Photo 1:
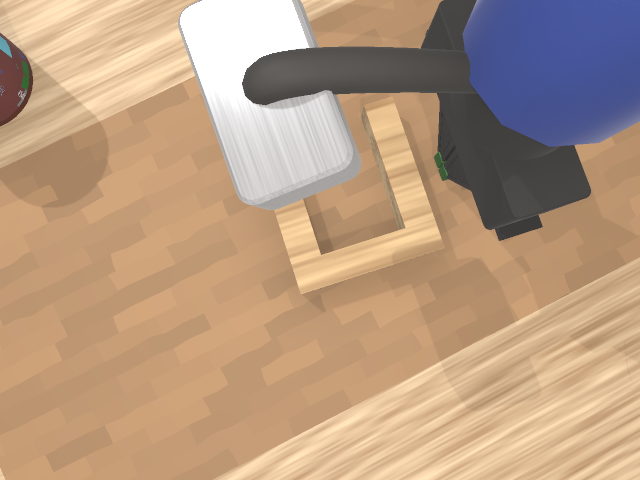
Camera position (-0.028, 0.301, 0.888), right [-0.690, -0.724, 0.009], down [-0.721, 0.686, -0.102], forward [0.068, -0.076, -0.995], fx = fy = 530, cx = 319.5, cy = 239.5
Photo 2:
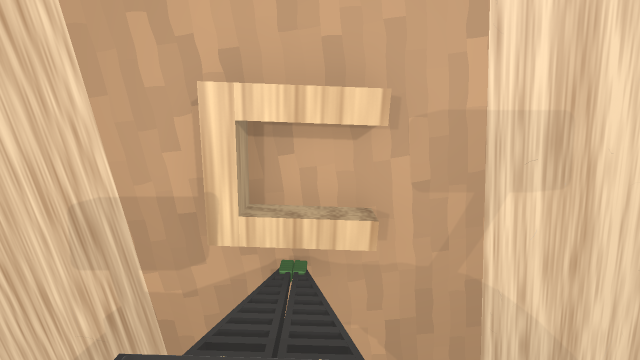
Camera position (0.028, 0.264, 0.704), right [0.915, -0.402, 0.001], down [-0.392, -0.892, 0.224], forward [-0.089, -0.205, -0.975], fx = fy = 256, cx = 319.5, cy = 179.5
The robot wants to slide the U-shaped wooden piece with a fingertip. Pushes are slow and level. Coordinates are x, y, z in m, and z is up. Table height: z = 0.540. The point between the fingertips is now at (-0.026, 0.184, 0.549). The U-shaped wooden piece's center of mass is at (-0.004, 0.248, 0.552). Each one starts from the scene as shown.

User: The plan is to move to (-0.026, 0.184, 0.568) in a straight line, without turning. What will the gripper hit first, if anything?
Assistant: Nothing

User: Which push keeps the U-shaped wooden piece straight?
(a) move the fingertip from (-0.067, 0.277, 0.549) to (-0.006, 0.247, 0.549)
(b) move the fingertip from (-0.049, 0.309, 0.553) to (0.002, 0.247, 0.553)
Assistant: (a)

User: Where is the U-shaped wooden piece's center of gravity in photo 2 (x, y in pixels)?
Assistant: (280, 168)

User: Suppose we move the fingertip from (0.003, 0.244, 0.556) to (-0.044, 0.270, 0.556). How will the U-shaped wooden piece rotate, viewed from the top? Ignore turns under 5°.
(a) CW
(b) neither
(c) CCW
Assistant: b

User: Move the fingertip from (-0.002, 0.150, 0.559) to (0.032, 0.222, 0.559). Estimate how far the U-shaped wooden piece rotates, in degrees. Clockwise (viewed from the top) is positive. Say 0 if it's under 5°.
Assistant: -24

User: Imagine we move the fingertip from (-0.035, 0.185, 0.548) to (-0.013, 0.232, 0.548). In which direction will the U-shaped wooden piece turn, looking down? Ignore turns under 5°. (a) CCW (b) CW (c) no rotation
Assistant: c

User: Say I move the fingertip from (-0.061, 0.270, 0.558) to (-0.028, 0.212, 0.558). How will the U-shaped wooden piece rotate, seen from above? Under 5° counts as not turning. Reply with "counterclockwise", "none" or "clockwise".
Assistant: counterclockwise

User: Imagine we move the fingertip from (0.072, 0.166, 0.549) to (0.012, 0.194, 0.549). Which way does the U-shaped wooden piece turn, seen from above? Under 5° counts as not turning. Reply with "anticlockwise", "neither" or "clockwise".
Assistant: clockwise

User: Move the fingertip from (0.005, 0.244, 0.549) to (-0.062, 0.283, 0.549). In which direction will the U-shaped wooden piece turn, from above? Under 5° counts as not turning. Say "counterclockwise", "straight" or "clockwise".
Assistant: straight

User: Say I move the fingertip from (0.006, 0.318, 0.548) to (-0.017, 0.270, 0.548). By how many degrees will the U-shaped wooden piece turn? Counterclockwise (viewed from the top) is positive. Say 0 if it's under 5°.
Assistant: 8

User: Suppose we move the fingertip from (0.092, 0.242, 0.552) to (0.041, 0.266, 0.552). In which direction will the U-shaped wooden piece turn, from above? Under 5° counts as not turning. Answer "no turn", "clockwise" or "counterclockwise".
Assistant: counterclockwise

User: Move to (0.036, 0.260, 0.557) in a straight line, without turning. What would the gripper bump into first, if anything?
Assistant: The U-shaped wooden piece
